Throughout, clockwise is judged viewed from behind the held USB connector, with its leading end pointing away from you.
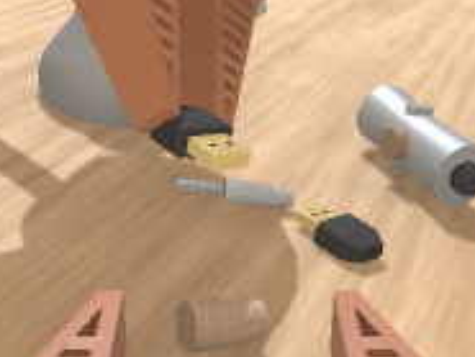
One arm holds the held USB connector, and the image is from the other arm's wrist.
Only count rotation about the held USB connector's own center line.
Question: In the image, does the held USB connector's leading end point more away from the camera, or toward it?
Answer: toward

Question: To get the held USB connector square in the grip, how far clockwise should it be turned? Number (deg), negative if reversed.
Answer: -28
